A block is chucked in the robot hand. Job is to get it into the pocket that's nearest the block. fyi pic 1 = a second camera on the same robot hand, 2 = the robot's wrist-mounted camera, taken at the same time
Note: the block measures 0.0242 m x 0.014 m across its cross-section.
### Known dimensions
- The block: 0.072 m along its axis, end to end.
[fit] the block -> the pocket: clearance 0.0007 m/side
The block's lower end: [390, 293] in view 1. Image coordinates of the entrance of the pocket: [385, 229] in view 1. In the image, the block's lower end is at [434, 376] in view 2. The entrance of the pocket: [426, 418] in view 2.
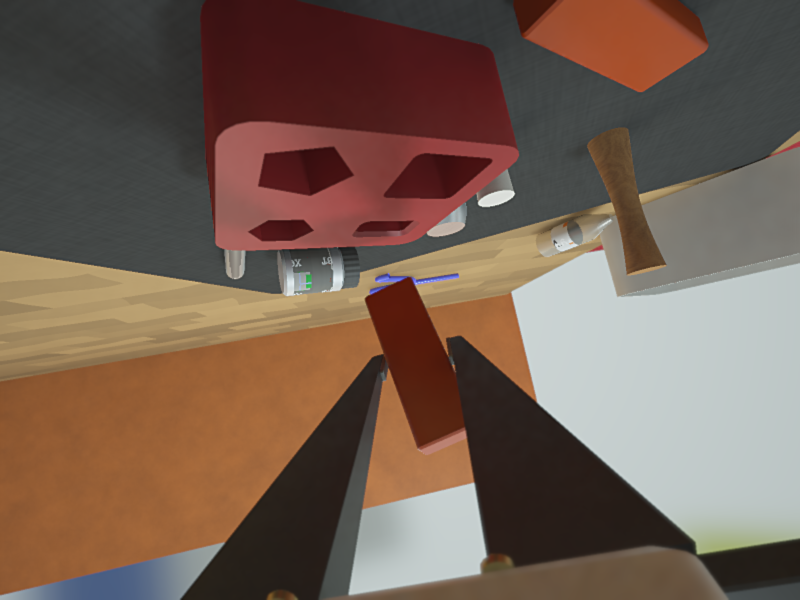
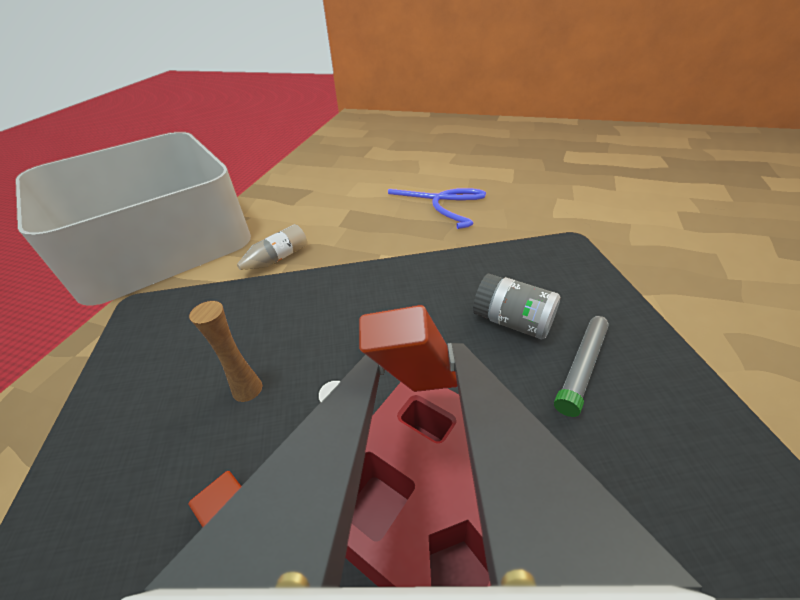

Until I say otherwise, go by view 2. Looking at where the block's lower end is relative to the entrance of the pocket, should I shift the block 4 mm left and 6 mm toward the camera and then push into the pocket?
Not yet. Tilt the block's tail end 12 degrees right and 24 degrees away from the camera, pivoting on its tip. Turn it 35 degrees clockwise, as seen from its tail end. Then make that move, and push it straight in.
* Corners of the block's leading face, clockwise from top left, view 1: [364, 296], [409, 276], [415, 289], [373, 309]
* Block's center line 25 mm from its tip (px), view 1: [408, 336]
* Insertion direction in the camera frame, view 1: [-0.18, -0.97, 0.16]
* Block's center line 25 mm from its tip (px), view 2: [422, 363]
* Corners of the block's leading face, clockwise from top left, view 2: [411, 366], [455, 361], [458, 385], [413, 390]
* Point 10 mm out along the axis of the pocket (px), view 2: [426, 407]
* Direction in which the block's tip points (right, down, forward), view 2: [0.28, 0.40, 0.87]
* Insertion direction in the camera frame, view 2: [0.05, 0.74, 0.68]
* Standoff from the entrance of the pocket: 29 mm
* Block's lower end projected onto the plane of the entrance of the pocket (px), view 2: [433, 407]
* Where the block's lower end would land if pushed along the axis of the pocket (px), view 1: [379, 235]
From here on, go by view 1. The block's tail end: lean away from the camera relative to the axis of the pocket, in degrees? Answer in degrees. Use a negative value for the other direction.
-25
